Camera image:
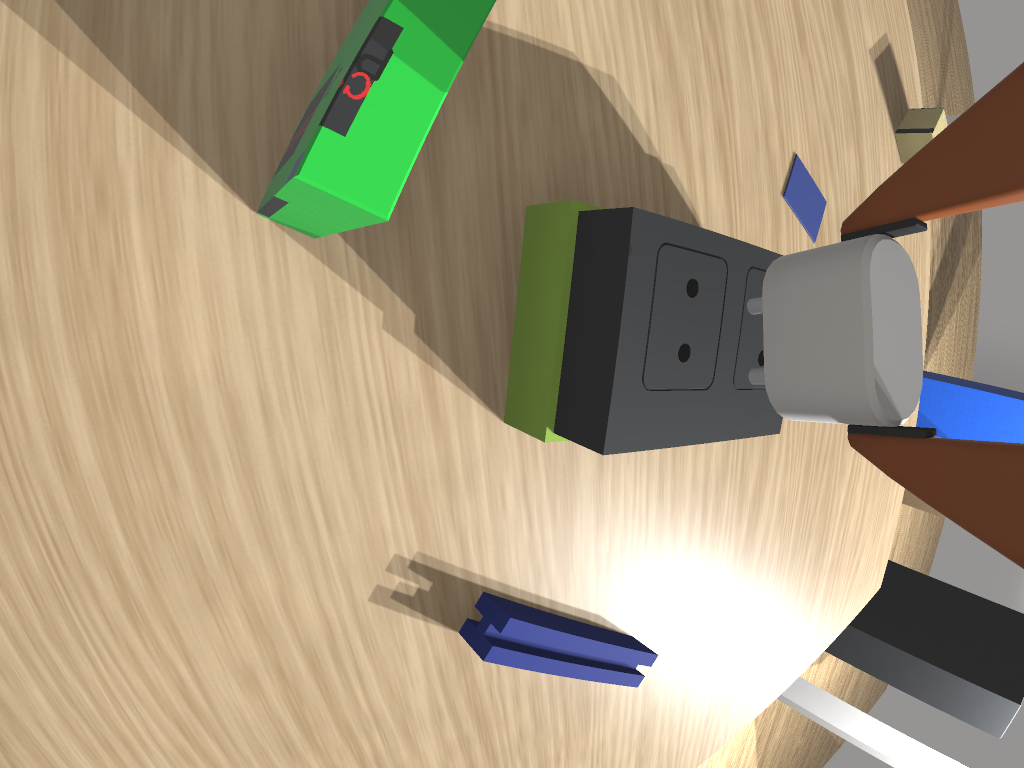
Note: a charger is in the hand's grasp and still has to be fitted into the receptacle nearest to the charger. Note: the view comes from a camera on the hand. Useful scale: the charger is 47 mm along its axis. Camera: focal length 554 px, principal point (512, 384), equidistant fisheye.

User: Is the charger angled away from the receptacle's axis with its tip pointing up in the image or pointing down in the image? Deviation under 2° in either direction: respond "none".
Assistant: down
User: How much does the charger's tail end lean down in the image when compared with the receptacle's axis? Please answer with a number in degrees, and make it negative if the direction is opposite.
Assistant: -11
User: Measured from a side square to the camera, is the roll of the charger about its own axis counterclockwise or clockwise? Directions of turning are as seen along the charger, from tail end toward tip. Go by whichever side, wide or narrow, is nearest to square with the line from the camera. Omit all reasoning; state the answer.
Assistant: clockwise
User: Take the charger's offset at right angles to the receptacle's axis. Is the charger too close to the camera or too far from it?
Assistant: Too far
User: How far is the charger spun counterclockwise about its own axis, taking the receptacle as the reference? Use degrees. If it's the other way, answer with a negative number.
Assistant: +1
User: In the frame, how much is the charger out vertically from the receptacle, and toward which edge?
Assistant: 2.9 mm, toward the bottom edge
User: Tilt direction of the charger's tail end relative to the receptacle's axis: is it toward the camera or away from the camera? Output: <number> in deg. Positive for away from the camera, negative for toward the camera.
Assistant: -13
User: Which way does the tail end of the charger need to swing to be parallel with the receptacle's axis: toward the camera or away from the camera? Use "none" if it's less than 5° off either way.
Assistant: away
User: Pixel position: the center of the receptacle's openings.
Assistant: (688, 320)
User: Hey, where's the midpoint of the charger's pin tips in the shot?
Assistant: (752, 341)
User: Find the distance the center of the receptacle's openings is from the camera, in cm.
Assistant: 16.3 cm
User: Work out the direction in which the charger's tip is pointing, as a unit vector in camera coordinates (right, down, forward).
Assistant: [-0.35, 0.00, 0.94]
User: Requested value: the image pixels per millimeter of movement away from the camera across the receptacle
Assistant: 2.2
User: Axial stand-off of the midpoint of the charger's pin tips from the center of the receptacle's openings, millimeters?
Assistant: 19.9 mm
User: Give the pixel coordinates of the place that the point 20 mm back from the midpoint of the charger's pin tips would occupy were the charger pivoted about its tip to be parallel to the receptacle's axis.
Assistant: (815, 353)
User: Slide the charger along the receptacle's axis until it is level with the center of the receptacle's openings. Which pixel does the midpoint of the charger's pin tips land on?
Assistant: (697, 331)
